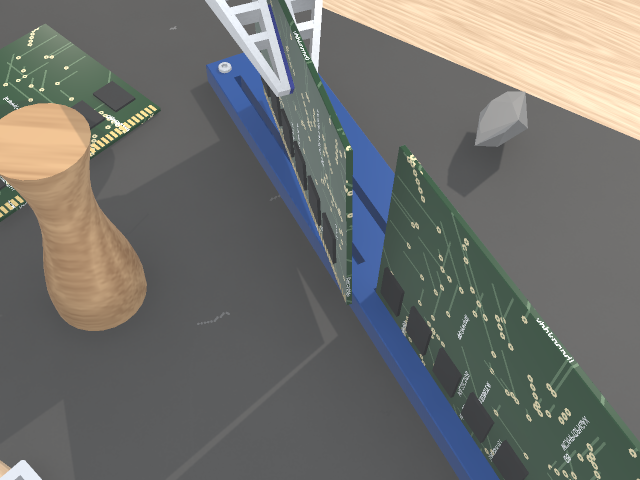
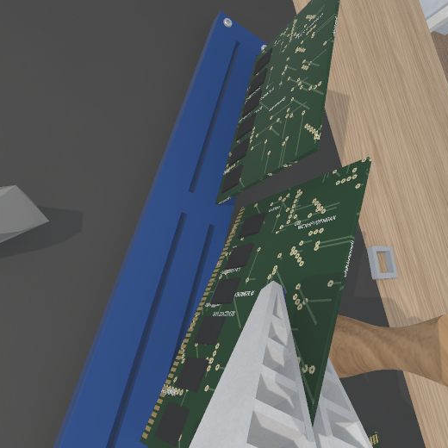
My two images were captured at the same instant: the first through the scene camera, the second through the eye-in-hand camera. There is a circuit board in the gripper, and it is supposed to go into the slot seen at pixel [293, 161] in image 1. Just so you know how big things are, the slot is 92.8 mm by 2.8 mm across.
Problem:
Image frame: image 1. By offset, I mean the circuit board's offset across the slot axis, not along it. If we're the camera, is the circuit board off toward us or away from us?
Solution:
toward us

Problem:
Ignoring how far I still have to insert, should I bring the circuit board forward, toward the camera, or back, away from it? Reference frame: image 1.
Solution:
I should bring it back.

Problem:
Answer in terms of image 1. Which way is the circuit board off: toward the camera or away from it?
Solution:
Toward the camera, 13.3 mm.

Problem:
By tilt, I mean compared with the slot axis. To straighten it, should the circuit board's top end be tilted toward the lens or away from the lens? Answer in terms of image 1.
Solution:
Away from the lens, 1.5 degrees.

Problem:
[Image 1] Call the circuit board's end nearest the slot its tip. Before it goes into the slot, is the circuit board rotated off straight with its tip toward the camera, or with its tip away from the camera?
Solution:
It's rotated with its tip away from the camera.

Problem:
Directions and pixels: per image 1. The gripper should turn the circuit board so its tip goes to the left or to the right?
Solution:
So the tip goes to the left.

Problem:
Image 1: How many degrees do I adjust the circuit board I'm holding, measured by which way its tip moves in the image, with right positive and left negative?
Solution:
-3.1°

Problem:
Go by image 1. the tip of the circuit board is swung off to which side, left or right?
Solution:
right

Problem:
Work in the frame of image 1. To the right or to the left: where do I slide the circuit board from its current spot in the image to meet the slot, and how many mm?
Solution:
To the left, 3.2 mm

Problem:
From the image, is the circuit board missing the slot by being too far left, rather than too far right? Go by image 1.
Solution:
No

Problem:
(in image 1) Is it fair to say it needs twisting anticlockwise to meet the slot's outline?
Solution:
Yes
